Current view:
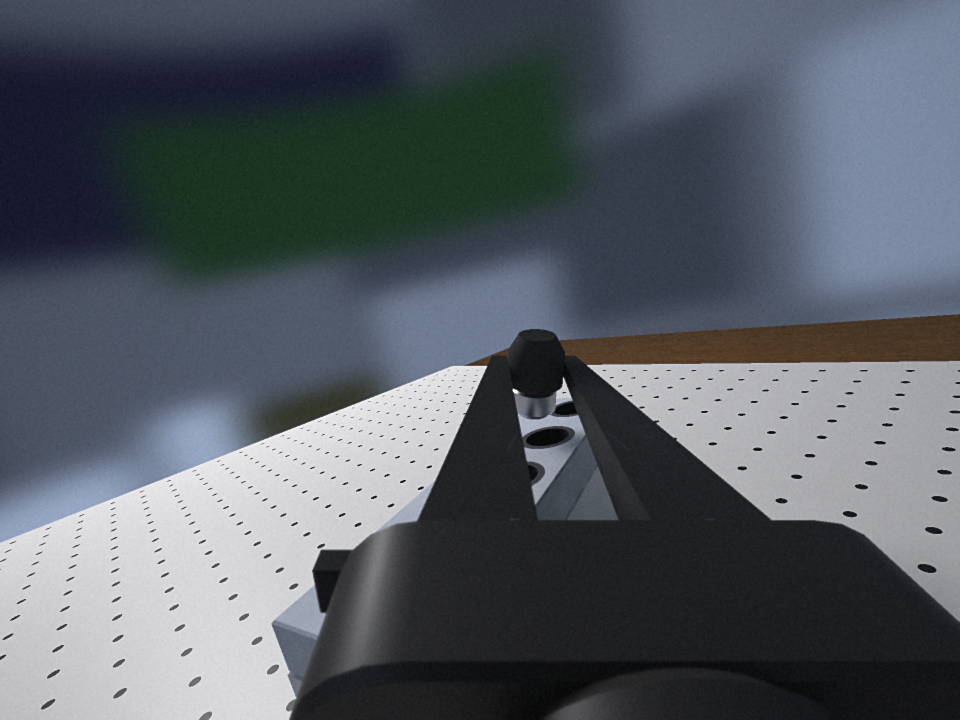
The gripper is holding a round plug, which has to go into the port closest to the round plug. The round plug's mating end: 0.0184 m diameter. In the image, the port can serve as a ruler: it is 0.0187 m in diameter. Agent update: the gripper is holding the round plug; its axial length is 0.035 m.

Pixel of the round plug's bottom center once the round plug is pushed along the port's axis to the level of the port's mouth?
[538, 438]
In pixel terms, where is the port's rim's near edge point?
[549, 445]
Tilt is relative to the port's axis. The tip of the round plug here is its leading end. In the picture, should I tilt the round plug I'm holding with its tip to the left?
No
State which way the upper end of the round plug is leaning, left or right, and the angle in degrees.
Right, 14 degrees
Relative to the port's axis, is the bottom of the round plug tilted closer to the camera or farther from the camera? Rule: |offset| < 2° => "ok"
farther
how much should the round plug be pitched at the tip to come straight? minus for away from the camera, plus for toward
+11°
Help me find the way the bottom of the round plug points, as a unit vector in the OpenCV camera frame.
[0.00, 0.92, 0.39]
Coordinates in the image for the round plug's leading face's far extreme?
[532, 405]
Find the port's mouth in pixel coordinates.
[547, 437]
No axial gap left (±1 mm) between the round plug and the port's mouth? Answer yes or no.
no
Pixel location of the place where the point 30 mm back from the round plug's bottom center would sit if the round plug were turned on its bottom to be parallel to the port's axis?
[517, 344]
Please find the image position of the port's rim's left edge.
[525, 441]
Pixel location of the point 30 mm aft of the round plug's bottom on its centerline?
[536, 346]
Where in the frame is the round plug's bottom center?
[533, 412]
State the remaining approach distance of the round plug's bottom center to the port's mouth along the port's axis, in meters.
0.0122 m
